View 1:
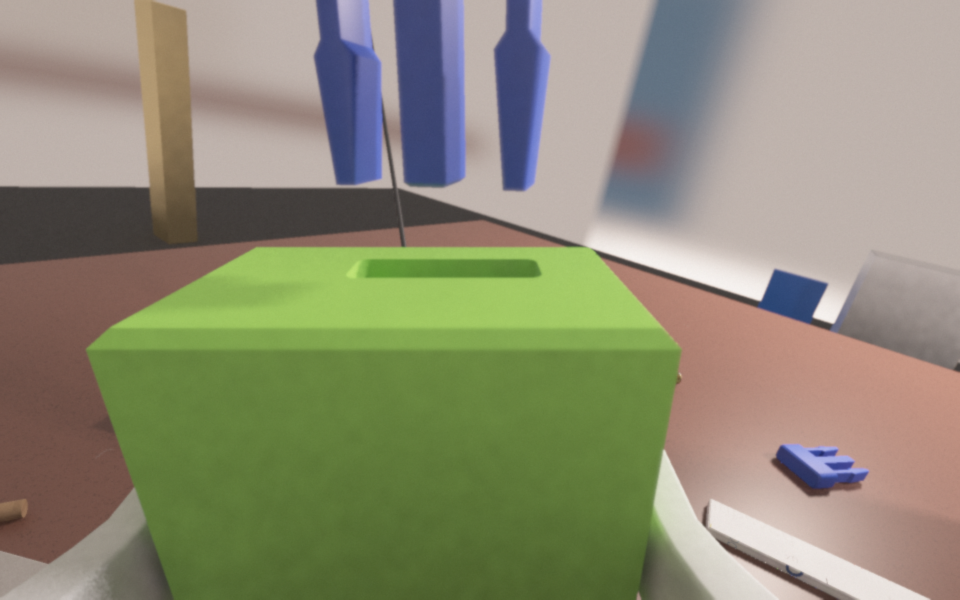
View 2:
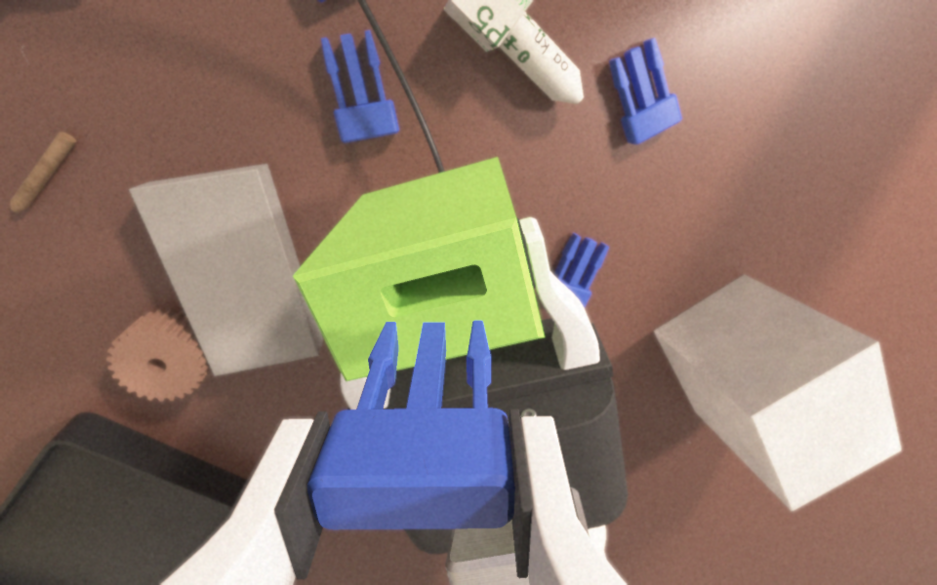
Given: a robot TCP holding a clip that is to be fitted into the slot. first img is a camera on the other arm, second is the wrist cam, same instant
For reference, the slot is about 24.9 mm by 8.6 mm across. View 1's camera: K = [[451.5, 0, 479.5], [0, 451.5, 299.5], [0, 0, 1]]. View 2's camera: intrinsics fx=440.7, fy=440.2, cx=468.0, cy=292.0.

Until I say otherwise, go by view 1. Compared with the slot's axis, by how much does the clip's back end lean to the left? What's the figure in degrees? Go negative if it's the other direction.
0
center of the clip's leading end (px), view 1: [436, 184]
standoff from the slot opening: 1.15 cm
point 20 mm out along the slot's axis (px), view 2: [425, 336]
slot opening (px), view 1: [445, 267]
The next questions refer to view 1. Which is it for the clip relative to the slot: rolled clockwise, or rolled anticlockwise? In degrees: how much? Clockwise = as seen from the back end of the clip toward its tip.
clockwise, 14 degrees
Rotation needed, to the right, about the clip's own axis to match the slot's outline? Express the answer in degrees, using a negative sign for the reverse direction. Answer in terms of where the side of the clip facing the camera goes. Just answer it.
+14
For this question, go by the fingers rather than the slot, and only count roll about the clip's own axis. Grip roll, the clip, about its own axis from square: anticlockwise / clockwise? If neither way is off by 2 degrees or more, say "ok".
ok
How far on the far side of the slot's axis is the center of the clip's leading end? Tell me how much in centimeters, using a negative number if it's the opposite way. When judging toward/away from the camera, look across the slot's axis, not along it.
-0.51
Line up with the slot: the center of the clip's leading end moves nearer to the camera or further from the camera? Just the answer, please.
further
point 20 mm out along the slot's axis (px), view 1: [441, 103]
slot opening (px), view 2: [433, 291]
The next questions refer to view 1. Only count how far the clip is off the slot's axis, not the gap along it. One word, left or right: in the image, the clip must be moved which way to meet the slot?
right
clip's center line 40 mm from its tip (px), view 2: [414, 489]
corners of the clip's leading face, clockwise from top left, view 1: [334, 185], [366, 178], [535, 183], [524, 191]
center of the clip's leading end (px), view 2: [435, 335]
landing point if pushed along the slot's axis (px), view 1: [439, 280]
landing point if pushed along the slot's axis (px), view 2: [438, 310]
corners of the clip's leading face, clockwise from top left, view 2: [385, 321], [483, 320], [483, 348], [388, 350]
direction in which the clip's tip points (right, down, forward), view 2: [0.01, -0.45, 0.89]
